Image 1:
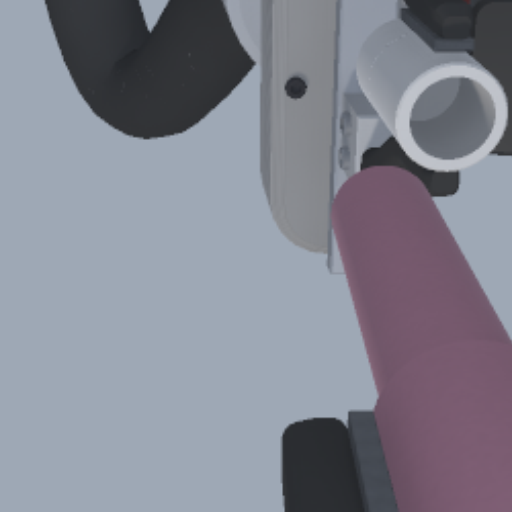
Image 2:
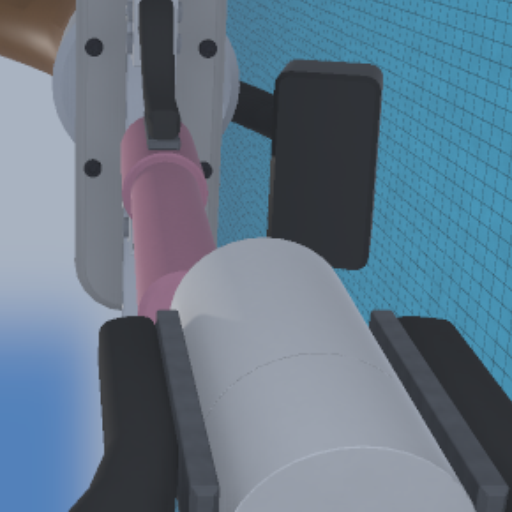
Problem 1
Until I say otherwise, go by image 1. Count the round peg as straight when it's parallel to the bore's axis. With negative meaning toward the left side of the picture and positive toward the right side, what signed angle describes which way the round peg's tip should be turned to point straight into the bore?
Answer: -5°
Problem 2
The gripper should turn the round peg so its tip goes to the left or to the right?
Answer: So the tip goes to the left.
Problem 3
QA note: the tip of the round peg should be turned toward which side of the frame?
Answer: Left
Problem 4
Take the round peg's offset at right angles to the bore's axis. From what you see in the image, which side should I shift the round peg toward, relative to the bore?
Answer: The right
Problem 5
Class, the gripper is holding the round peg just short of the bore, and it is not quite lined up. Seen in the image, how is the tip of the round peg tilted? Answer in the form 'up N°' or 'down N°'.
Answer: down 3°
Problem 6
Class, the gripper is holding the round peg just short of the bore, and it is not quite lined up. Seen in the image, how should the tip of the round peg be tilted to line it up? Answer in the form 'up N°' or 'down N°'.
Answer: up 3°
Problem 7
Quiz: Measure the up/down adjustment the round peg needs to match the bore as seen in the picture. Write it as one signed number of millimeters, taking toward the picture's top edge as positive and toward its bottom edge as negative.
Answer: +2.8 mm
